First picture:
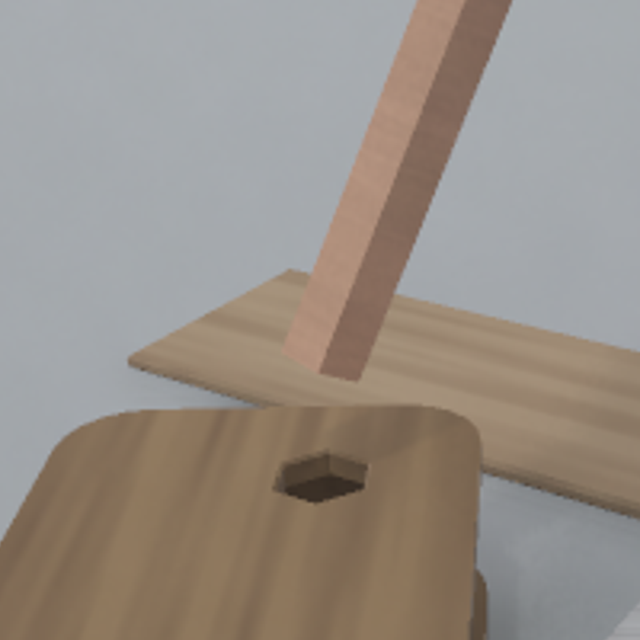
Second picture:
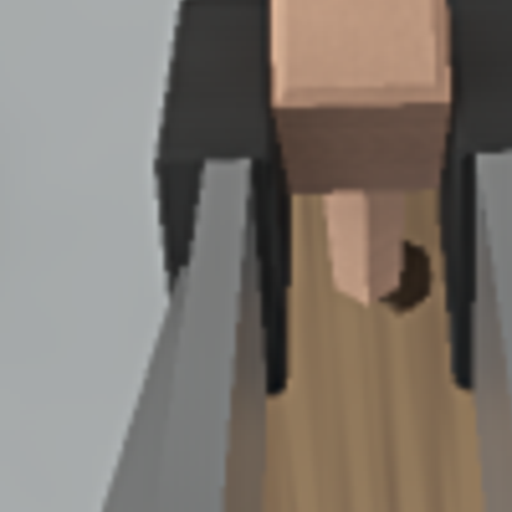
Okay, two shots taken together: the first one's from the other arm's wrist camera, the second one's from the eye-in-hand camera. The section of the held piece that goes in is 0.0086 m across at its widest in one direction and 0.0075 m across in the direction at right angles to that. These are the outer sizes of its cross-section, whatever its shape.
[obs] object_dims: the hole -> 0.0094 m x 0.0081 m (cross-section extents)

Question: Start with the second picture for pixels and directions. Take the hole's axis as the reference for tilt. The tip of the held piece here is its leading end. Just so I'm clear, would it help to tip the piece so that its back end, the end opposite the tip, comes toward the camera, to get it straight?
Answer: No

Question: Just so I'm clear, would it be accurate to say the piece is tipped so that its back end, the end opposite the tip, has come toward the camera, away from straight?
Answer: Yes

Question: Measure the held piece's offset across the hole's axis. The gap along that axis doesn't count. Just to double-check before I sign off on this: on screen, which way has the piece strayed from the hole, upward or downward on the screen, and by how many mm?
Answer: Upward, 1.3 mm

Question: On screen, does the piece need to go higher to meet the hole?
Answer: No

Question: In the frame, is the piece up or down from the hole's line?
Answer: It's up from the line in the frame.

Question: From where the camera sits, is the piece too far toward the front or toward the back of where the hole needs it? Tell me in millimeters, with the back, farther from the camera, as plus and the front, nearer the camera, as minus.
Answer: -0.9 mm

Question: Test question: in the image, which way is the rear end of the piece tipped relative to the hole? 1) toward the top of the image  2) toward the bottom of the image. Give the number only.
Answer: 1

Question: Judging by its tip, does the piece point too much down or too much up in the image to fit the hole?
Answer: down
